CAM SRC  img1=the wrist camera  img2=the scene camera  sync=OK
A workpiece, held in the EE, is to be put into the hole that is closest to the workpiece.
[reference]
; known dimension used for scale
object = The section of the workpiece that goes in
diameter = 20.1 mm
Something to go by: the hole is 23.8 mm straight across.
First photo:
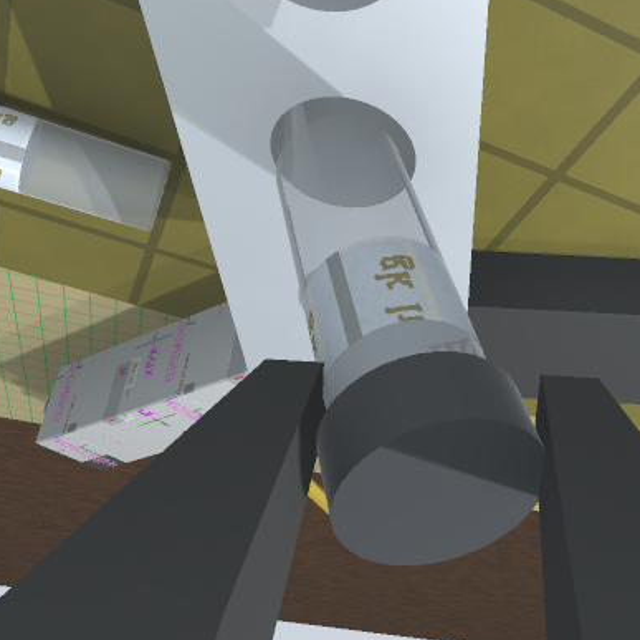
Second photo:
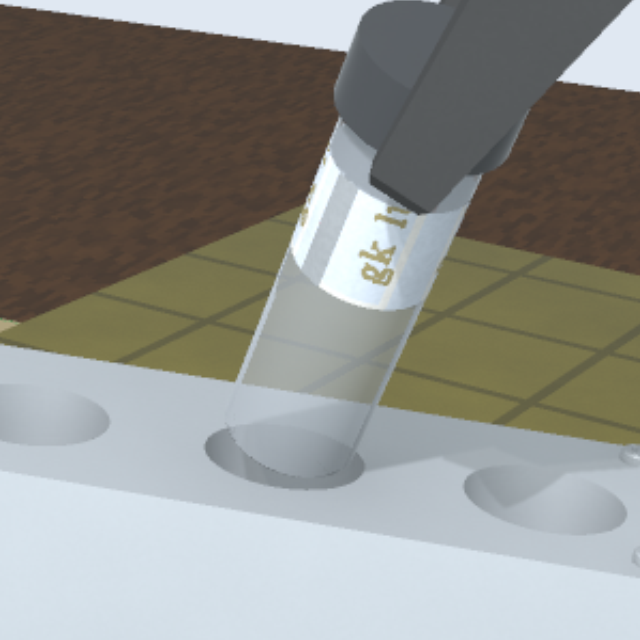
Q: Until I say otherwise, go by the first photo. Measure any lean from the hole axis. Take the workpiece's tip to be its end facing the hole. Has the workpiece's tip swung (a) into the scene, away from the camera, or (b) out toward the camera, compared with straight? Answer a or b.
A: a
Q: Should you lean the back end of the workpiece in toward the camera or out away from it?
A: away
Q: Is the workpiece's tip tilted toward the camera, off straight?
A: No.
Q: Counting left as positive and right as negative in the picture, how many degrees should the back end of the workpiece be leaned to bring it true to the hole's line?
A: 15°
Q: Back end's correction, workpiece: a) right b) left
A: b
